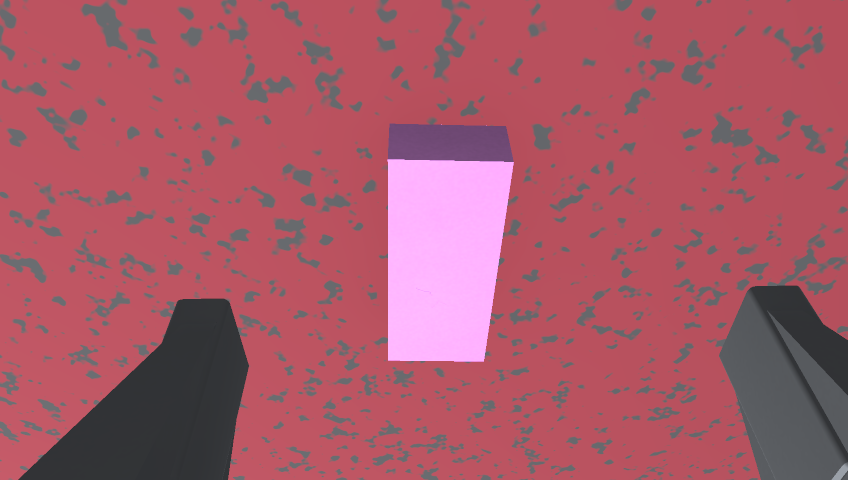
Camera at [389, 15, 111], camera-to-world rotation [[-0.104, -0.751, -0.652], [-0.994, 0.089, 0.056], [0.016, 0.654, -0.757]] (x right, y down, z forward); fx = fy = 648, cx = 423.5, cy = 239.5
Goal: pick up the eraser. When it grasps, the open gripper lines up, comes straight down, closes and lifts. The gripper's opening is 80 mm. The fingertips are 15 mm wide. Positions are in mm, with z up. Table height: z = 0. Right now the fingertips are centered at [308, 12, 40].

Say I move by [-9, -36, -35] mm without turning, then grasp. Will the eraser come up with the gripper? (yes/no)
no

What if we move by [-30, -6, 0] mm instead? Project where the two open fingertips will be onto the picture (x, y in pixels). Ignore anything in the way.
[313, 433] and [728, 424]

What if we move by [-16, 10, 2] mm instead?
[208, 405] and [659, 395]

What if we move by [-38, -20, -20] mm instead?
[393, 368] and [751, 360]
